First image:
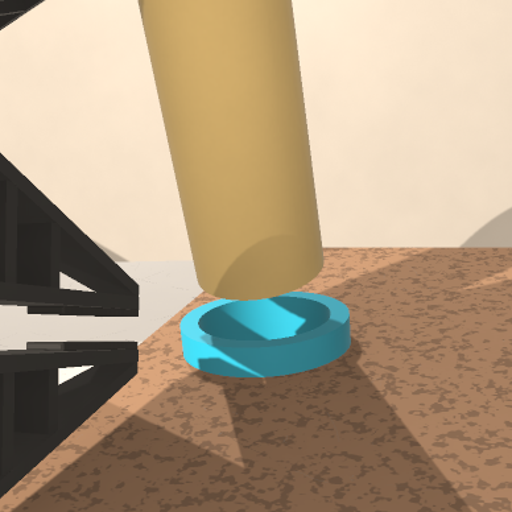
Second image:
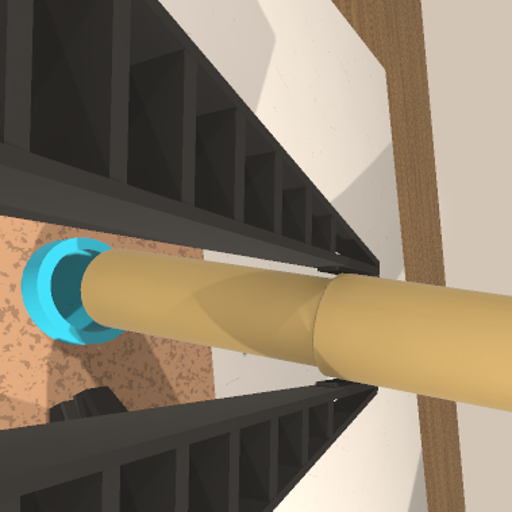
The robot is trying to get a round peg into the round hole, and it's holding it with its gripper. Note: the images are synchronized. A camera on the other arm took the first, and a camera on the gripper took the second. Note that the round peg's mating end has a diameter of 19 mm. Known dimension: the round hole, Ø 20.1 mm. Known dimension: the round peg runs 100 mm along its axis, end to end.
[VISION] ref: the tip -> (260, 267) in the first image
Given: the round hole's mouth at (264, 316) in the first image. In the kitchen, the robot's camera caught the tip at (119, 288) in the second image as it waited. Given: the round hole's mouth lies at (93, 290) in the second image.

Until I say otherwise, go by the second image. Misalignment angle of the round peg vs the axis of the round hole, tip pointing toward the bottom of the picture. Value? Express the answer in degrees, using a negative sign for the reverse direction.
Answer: -12
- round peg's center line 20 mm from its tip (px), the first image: (238, 138)
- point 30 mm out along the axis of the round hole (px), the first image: (247, 114)
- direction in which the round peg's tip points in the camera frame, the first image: [0.17, 0.85, 0.50]
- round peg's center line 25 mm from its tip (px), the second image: (209, 303)
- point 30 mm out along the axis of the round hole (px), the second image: (200, 280)
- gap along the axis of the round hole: 7.7 mm
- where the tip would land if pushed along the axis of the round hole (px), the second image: (92, 290)
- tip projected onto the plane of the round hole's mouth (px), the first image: (264, 316)
